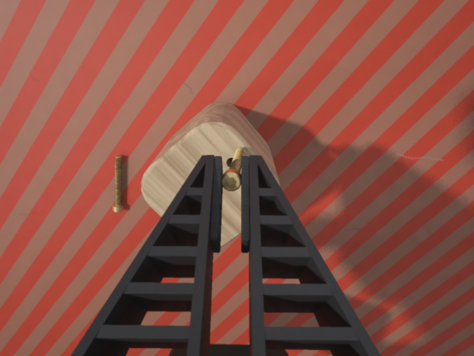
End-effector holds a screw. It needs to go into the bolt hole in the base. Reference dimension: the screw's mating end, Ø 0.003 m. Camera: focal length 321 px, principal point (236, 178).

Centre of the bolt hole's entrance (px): (231, 162)
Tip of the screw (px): (240, 151)
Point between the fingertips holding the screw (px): (232, 165)
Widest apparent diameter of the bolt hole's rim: 11 px
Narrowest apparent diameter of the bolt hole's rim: 10 px
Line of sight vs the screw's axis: 16 degrees
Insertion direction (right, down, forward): [0.01, -0.38, 0.92]
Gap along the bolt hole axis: 1.6 mm
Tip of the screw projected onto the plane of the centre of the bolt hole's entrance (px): (240, 150)
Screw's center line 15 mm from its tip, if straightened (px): (240, 169)

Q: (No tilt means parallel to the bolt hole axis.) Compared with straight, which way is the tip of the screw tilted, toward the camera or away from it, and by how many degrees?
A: Away from the camera, 2°

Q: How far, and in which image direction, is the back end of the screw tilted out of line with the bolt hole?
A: 5° to the left

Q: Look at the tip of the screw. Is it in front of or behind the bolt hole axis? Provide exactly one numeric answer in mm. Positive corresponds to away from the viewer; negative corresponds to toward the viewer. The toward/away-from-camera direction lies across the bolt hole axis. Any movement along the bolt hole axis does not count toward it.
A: -4.3

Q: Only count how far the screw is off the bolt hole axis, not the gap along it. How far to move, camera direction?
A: 4.3 mm away from the camera.
